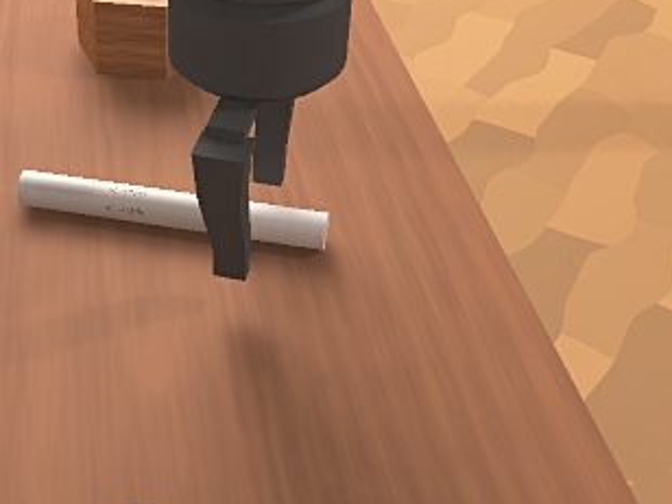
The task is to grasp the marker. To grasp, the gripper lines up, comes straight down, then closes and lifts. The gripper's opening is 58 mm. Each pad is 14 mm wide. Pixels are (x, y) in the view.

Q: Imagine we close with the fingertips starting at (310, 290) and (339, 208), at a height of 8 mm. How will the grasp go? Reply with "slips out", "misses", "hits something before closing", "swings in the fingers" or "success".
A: success
